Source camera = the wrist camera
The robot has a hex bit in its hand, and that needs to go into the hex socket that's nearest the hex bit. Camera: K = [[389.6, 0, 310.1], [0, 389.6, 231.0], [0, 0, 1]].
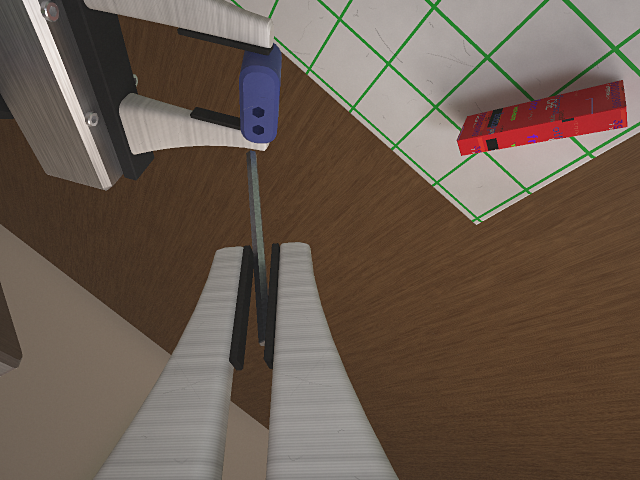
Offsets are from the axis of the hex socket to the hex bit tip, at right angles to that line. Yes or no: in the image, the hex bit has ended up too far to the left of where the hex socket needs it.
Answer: Yes
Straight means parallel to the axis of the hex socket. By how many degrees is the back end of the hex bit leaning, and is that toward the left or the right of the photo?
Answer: 8°, toward the right.
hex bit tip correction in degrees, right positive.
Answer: 8
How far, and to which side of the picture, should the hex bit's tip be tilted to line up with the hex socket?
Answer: 8° to the right
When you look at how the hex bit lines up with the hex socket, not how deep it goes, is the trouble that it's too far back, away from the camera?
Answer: Yes
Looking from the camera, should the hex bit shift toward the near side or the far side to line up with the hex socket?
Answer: Near side
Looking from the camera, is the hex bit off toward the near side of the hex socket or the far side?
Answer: Far side
